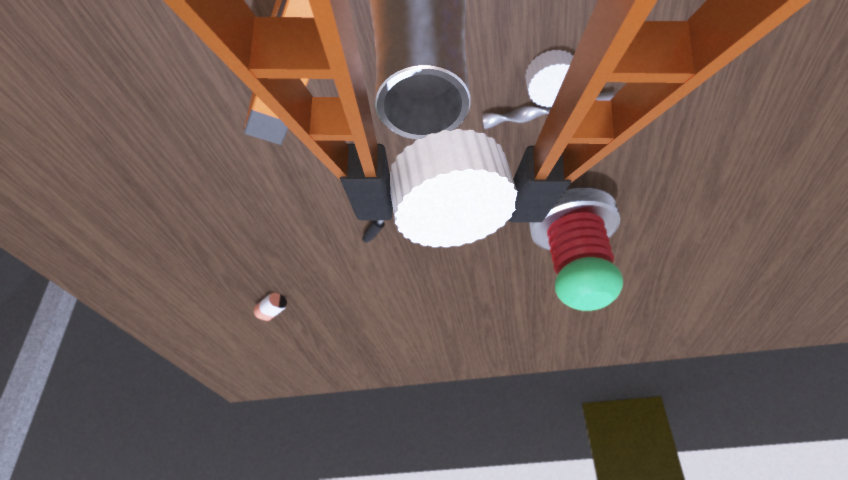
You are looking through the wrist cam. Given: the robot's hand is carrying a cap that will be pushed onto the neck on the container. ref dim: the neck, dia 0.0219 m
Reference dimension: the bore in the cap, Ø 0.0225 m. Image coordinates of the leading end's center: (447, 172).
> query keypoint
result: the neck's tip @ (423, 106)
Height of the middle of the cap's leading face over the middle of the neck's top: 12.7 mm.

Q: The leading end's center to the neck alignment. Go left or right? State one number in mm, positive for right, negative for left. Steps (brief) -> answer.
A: Leading end at (447, 172), neck at (423, 106)
Gap along the axis ≈ 12.7 mm
Pushed straight on, it lands at (444, 133)
Its miss has a component of 19.4 px right
Scale that way ≈ 4.24 px/mm
Offset = 19.4 / 4.24 = 4.6 mm
=> -4.6

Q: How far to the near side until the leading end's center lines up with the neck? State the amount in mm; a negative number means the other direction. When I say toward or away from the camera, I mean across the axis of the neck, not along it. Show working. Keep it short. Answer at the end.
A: Leading end at (447, 172), neck at (423, 106)
Gap along the axis ≈ 12.7 mm
Pushed straight on, it lands at (444, 133)
Its miss has a component of 28.7 px to the far side
Scale that way ≈ 3.18 px/mm
Offset = 28.7 / 3.18 = 9.0 mm
=> +9.0

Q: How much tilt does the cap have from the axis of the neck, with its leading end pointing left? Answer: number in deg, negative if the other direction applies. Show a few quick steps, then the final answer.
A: Leading end at (447, 172)
10 mm back along its center line: (455, 207)
If it were straight, that would be at (450, 207)
The difference has a component of 5.8 px right
At about 4.57 px/mm, that's 5.8 / 4.57 = 1.3 mm
Its tail end leans asin(1.3 / 10) = 7° that way, so its leading end points left
=> +7

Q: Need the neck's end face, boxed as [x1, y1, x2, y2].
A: [377, 68, 468, 139]

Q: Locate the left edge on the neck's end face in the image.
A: (377, 109)

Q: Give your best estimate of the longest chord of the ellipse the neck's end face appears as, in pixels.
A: 92 px

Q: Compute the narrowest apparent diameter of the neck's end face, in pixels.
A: 70 px
